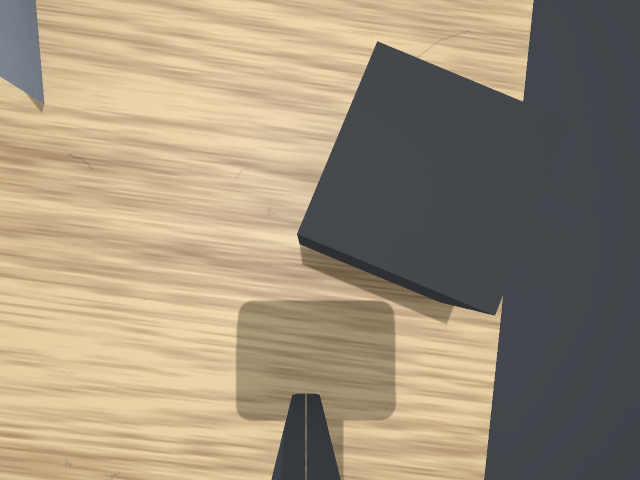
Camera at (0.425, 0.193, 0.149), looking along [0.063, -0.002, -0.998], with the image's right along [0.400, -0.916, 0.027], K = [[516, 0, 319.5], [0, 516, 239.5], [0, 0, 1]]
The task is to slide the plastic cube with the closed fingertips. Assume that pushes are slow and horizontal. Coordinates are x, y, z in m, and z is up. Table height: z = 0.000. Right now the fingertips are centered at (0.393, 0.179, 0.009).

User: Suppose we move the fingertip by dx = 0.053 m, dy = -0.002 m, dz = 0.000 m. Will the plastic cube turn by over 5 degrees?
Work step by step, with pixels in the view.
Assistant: The push goes from (305, 401) to (389, 223).
In the view, it goes mostly up.
The center of mass is at (413, 192). Projected to the push's height, it's at (403, 199).
The push's line passes through the center of mass.
Pushing up, through the center of mass, slides it with almost no turn.
Answer: No.

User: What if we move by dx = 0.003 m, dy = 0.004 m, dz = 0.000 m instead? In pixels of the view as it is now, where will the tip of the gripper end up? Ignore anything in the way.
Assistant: (297, 384)

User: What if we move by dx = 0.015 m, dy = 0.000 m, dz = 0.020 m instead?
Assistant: (331, 363)
